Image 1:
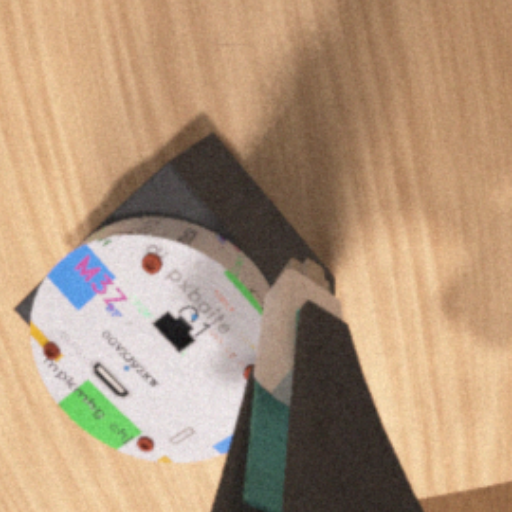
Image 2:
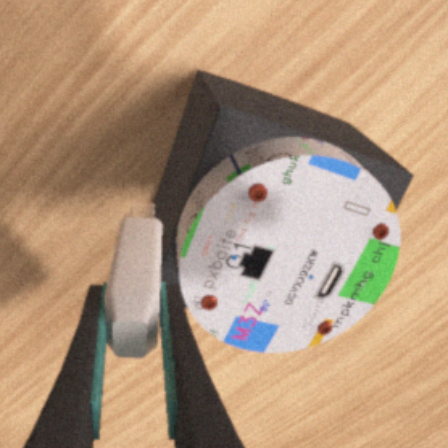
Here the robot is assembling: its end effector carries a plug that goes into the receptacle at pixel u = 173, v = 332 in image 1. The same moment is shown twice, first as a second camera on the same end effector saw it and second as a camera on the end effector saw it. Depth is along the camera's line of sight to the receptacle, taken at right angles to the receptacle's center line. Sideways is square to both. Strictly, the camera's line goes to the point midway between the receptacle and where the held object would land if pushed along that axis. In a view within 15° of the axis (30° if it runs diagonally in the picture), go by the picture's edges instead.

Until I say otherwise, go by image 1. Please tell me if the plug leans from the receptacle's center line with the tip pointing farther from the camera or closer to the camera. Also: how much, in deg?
Farther, 2 degrees
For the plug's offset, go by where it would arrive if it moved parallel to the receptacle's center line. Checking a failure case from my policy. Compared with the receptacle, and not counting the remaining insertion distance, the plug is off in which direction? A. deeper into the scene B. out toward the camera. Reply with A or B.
B
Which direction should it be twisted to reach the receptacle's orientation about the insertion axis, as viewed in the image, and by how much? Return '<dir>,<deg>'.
clockwise,16
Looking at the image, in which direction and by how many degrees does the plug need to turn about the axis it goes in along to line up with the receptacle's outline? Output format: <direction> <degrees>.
clockwise 16
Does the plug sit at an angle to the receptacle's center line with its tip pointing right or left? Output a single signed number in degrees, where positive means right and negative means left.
-2
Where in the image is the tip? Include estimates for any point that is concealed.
(302, 279)
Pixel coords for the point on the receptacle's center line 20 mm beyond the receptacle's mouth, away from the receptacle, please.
(155, 367)
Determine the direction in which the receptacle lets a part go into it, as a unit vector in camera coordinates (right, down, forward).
[0.05, -0.35, 0.93]
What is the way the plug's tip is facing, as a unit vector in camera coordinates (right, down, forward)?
[0.00, -0.34, 0.94]
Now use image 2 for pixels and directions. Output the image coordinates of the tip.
(143, 220)
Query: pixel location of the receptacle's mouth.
(257, 263)
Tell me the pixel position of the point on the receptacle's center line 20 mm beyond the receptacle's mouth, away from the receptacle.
(269, 298)
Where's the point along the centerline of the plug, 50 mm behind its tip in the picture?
(131, 324)
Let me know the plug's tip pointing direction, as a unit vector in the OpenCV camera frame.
[0.06, -0.46, 0.89]
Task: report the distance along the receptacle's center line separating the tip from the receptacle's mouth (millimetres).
6.4 mm
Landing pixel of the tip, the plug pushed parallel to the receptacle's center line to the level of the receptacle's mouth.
(143, 210)
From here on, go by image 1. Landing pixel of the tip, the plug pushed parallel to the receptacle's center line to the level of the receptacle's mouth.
(304, 270)
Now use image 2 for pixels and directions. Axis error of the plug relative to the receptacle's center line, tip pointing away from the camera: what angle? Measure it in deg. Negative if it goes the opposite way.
2
